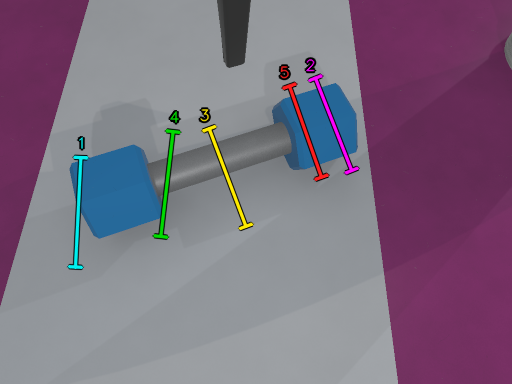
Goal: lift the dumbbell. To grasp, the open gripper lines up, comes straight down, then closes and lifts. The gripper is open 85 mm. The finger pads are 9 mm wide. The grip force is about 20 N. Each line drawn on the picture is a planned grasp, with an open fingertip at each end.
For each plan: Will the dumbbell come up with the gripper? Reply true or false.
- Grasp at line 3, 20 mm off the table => true
